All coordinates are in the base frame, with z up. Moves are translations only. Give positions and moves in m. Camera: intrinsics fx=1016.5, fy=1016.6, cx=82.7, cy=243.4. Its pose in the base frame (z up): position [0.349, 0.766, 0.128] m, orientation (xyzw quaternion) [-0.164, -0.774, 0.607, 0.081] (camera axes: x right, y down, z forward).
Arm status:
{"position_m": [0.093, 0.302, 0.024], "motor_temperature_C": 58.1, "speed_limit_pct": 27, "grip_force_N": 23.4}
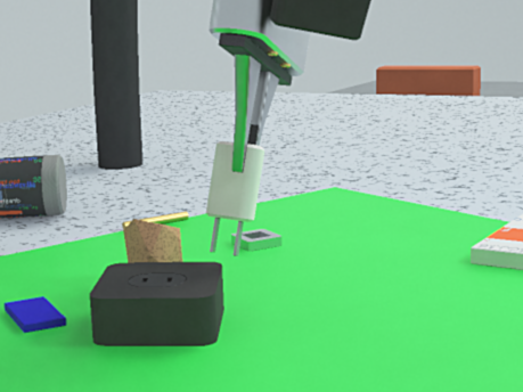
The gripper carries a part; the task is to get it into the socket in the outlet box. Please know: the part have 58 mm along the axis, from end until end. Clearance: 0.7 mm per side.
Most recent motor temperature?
58.1 C
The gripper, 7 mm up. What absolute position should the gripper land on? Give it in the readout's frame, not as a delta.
[0.093, 0.302, 0.031]
